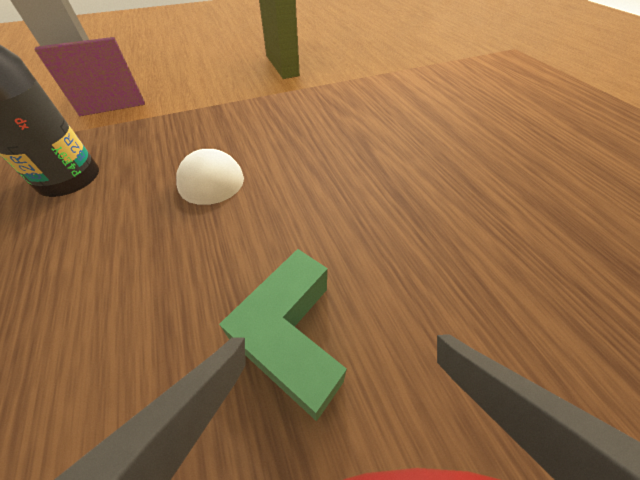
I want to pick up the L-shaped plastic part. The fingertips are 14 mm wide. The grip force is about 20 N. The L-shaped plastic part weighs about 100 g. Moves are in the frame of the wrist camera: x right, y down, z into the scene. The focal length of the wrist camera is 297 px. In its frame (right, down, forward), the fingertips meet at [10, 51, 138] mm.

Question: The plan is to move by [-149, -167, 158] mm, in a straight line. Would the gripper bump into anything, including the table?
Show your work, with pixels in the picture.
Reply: Path of the gripper's tip: [341, 350] to [180, 123]
Height above the table: 73 mm to 53 mm
Nothing is in the way.
Answer: No.
